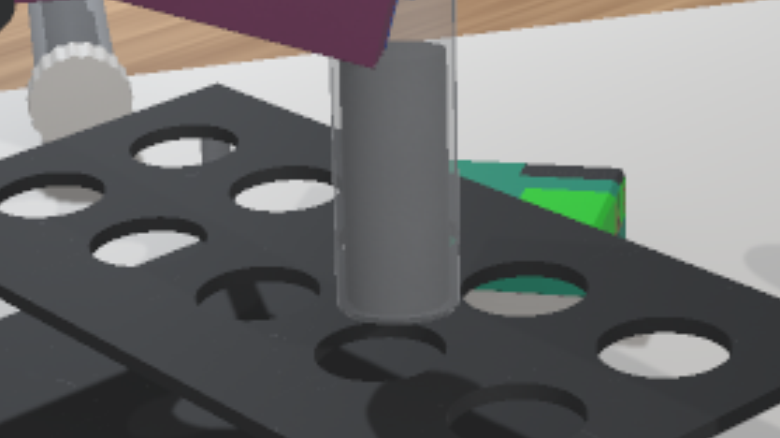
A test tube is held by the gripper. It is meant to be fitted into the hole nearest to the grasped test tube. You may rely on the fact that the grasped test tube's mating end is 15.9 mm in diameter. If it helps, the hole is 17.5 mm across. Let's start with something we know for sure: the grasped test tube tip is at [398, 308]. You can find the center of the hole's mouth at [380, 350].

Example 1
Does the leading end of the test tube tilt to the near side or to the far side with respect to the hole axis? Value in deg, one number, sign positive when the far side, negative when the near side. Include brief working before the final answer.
If it were straight, the test tube would be seen about 64° from end-on
It's seen about 74° from end-on
Its back end leans 74 - 64 = 10° to the far side, so its leading end points to the near side
Answer: -10
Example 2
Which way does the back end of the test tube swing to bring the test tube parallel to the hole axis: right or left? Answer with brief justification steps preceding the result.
Leading end at [398, 308]
30 mm back along its center line: [393, 79]
If it were straight, that would be at [386, 90]
The difference has a component of 8.0 px right
At about 8.04 px/mm, that's 8.0 / 8.04 = 1.0 mm
Its back end leans asin(1.0 / 30) = 2° that way, so its leading end points left
Answer: Left
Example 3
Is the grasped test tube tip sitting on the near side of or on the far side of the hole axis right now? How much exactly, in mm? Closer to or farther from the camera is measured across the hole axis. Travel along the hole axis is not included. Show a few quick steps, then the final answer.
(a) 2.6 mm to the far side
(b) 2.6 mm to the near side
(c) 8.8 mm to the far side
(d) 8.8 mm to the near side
Leading end at [398, 308], hole at [380, 350]
Gap along the axis ≈ 7.3 mm
Pushed straight in, it lands at [401, 358]
Its miss has a component of 9.1 px to the near side
Scale that way ≈ 3.45 px/mm
Offset = 9.1 / 3.45 = 2.6 mm
Answer: b
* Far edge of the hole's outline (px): [378, 321]
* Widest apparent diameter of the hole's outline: 133 px
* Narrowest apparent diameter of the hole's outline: 60 px
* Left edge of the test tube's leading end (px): [343, 309]
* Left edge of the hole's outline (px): [313, 354]
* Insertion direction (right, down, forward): [0.09, 0.89, 0.44]
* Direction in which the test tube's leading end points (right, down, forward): [0.05, 0.95, 0.30]
